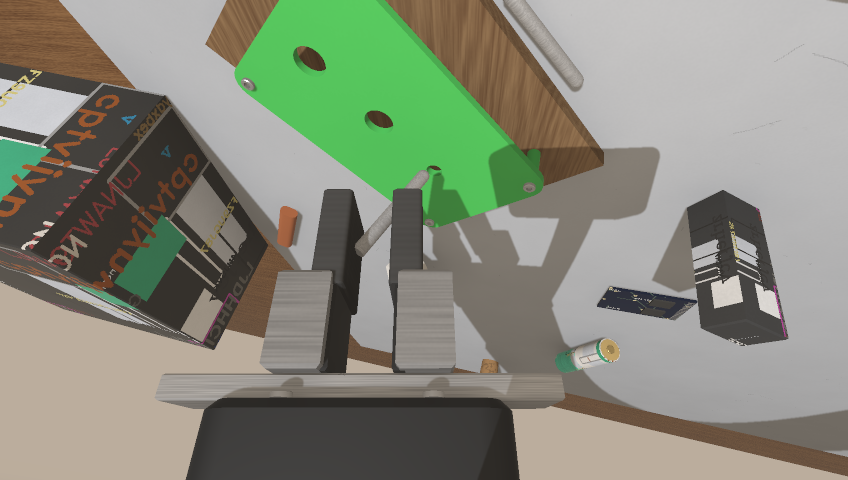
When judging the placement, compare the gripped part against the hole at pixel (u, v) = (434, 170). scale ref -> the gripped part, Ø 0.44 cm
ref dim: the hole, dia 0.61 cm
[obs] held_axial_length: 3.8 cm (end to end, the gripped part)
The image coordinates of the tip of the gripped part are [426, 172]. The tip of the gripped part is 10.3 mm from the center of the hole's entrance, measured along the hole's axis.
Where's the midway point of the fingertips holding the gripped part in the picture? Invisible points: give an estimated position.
[377, 212]
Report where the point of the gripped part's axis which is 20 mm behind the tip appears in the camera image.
[392, 211]
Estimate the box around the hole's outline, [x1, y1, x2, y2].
[426, 165, 442, 176]
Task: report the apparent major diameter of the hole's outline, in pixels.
16
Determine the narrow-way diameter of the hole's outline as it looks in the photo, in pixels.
10
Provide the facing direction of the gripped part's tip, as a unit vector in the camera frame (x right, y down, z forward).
[0.55, -0.71, 0.43]
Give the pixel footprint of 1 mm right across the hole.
2.6
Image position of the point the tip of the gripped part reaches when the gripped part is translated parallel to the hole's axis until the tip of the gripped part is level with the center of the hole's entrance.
[433, 150]
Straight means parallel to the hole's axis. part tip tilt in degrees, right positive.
19
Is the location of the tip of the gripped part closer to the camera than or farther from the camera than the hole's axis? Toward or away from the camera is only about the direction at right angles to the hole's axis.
closer
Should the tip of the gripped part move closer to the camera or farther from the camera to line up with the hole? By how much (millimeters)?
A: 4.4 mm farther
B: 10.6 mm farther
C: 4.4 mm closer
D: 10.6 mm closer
B
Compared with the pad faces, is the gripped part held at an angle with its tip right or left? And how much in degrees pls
34° right
